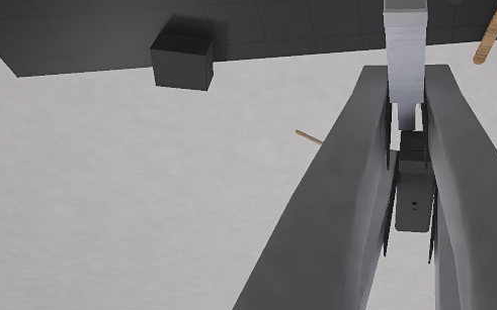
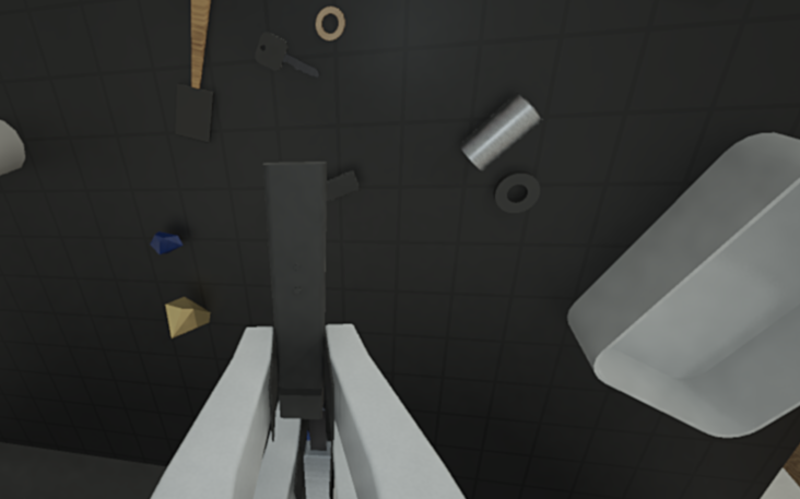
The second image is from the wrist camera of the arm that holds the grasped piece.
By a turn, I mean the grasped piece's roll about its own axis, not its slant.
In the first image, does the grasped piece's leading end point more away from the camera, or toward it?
toward
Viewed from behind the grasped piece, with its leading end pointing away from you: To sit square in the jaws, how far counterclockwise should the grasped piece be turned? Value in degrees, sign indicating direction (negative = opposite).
5
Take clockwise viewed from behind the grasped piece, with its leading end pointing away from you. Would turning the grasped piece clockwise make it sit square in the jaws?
no
